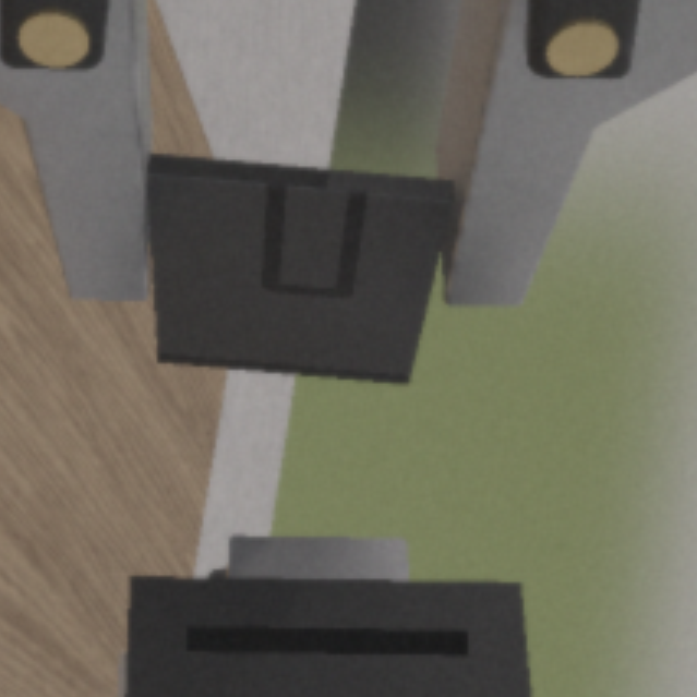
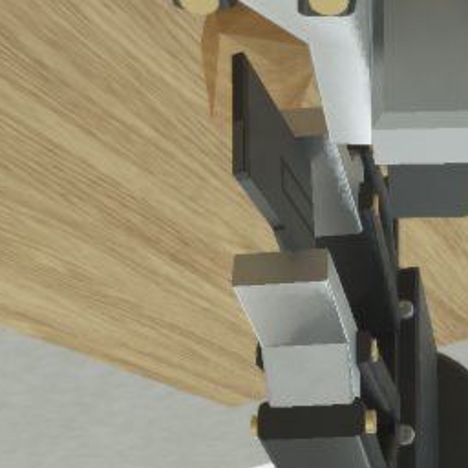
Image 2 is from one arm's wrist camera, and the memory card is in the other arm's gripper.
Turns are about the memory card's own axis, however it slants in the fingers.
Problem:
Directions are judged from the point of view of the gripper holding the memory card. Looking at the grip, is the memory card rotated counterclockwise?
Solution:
No

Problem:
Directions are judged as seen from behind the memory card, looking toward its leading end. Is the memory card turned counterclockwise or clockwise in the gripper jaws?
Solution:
Clockwise

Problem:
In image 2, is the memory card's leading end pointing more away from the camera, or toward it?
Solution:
Toward

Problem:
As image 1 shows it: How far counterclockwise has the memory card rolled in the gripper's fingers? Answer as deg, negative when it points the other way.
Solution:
-5

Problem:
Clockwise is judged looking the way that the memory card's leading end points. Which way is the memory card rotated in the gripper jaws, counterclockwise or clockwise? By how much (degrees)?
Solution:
Clockwise, 5°
